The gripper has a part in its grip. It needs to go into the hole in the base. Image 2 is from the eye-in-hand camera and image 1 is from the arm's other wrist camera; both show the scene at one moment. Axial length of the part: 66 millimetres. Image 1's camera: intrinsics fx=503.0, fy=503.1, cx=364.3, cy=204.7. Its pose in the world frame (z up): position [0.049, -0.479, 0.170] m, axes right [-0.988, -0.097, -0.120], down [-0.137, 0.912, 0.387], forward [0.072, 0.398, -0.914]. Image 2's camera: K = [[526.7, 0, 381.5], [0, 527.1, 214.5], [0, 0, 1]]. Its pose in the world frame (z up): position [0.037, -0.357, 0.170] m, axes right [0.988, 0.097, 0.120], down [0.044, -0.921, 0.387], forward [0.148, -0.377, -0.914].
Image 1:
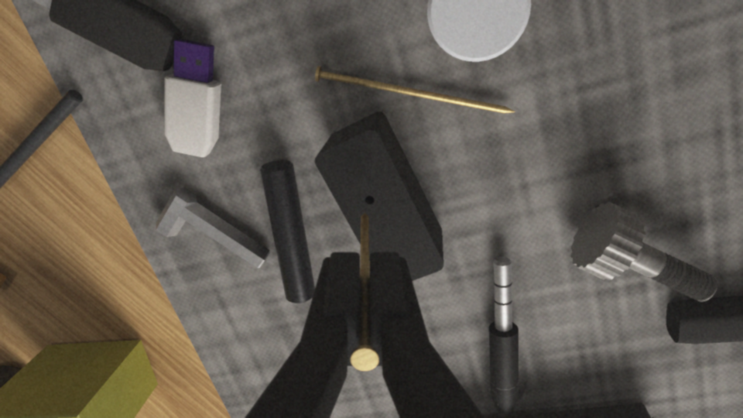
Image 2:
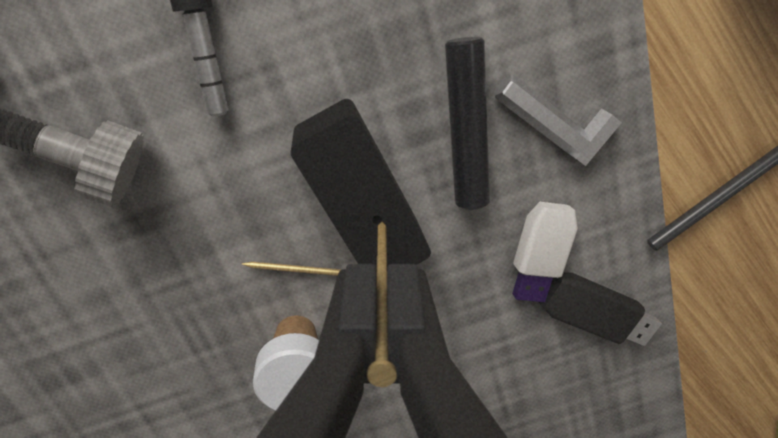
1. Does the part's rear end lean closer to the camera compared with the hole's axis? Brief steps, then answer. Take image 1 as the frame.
Tip at [364, 213]
50 mm back along its center line: [364, 308]
If it were straight, that would be at [336, 307]
The difference has a component of 6.1 px closer to the camera
At about 3.93 px/mm, that's 6.1 / 3.93 = 1.6 mm
Its rear end leans asin(1.6 / 50) = 2° that way, so its tip points farther from the camera
So: yes

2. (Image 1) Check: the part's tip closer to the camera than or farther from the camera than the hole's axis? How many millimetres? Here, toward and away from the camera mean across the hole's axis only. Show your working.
Image 1: tip at [364, 213], hole at [369, 200]
Image 2: tip at [381, 222], hole at [376, 219]
Let g be the gap along the axis, d the offset away from image 1's camera, and s the offset to the right in image 1
s ≈ -0.3 mm
In image 1 it looks 4.2 mm out along the axis: 0.39 g + 0.92 d = 4.2
In image 2 it looks 1.1 mm out along the axis: 0.41 g - 0.8 d - 0.45 s = 1.1
Solving: g = 6.2 mm, d = 2.0 mm
So: farther, 2.0 mm

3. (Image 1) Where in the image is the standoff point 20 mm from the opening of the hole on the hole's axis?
[361, 227]

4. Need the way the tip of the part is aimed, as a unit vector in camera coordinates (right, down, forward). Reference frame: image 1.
[0.00, -0.39, 0.92]

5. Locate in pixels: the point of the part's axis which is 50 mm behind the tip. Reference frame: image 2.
[381, 322]

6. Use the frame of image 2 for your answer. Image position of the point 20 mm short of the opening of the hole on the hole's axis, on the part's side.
[385, 249]

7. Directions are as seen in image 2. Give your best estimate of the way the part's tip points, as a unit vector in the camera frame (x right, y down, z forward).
[0.00, -0.39, 0.92]

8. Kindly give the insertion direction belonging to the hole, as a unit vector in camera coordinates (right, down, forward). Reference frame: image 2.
[-0.12, -0.39, 0.91]

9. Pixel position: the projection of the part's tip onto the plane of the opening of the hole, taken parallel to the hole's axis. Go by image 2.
[379, 214]

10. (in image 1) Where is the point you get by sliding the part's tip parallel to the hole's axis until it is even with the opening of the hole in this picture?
[367, 205]

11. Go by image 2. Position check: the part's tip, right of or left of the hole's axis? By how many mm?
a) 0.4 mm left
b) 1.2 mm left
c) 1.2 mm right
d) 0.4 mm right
c
